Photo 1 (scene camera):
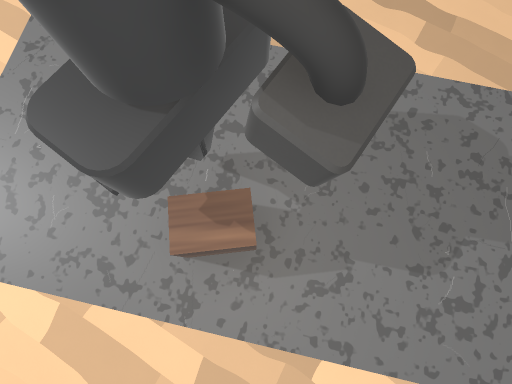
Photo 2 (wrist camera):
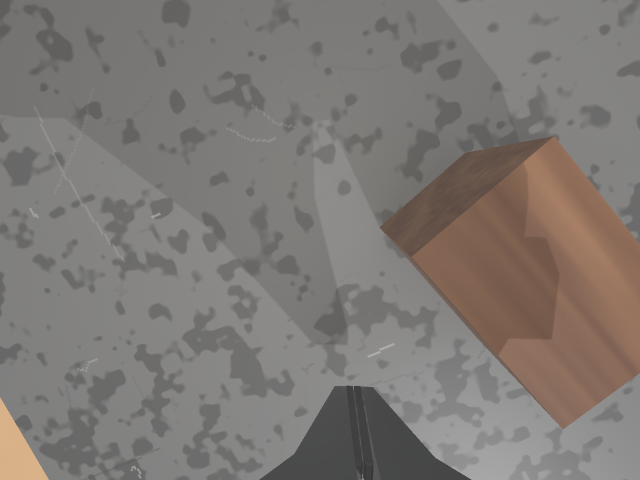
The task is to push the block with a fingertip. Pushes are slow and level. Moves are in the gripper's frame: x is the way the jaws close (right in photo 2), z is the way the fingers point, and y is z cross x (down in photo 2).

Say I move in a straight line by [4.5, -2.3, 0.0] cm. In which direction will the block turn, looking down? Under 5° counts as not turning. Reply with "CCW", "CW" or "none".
CCW

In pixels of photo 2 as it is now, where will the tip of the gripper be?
[512, 321]

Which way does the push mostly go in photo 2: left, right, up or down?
right

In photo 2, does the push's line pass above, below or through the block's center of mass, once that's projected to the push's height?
Below it
